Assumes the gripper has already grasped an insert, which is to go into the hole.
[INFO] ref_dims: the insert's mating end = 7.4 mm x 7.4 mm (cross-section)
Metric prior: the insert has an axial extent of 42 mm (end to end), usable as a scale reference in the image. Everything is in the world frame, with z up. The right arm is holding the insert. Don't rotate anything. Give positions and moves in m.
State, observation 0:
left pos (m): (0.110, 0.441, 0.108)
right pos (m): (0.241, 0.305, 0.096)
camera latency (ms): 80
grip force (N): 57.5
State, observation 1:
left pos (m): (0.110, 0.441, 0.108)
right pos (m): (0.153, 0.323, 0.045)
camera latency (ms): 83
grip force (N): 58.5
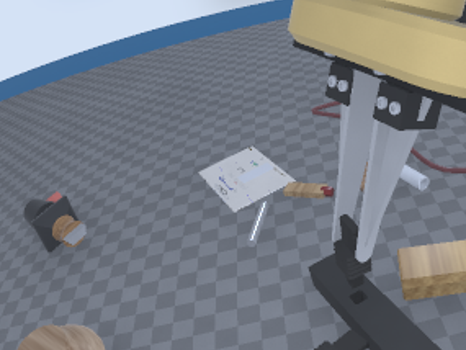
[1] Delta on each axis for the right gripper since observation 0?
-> (-0.088, 0.018, -0.051)
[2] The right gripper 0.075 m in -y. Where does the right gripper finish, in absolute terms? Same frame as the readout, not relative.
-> (0.153, 0.248, 0.045)
